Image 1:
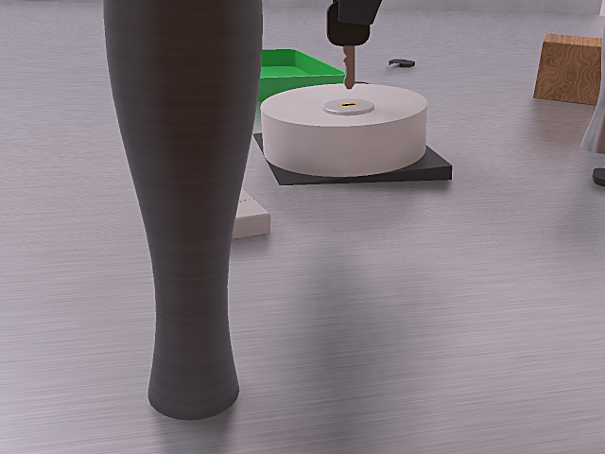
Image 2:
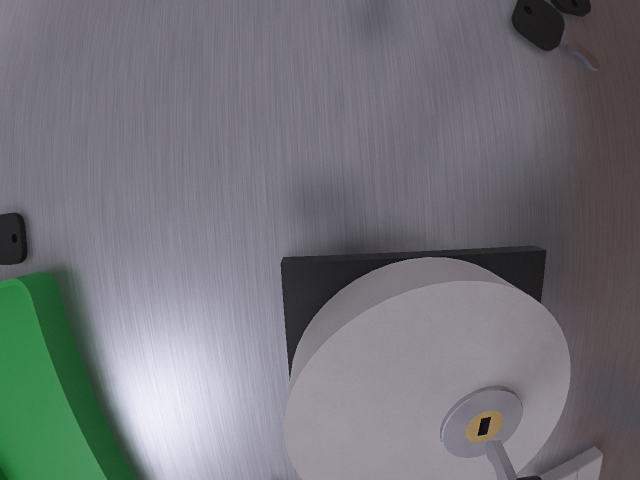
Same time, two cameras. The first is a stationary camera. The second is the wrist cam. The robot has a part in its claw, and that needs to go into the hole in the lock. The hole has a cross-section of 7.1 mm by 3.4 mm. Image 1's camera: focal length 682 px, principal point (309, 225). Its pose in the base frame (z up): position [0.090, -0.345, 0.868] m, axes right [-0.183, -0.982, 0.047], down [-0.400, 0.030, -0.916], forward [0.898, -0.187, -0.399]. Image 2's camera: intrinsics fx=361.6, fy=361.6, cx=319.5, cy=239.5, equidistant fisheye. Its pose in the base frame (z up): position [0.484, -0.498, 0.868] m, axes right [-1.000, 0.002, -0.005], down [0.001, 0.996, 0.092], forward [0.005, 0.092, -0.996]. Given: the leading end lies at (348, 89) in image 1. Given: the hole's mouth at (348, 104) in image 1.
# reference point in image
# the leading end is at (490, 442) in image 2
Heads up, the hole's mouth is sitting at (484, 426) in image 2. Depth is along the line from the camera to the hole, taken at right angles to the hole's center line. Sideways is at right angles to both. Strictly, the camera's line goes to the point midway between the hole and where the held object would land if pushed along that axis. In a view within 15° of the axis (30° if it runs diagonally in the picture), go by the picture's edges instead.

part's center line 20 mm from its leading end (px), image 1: (348, 50)
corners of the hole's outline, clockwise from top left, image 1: (341, 104), (354, 103), (355, 105), (343, 106)
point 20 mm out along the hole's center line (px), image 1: (348, 66)
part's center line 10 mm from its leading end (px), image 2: (500, 465)
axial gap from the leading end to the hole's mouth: 8 mm
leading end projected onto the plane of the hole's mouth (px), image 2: (480, 425)
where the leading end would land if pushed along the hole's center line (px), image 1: (348, 104)

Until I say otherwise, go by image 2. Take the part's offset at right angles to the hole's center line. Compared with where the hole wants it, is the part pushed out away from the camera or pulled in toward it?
Pulled in

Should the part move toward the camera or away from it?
away

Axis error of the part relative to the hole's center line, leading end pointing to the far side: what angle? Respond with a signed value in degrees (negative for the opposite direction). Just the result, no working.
6

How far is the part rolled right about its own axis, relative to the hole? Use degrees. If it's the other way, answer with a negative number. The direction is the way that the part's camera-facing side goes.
2

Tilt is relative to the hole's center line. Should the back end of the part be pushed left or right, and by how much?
Right, 5°

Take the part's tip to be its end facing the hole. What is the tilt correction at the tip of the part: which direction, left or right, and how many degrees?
Left, 5°

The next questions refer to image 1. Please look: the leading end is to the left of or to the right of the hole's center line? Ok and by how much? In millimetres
0 mm

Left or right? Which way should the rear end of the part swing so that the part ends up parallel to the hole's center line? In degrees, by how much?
0°

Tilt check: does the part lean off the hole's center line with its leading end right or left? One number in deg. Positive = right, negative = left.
0
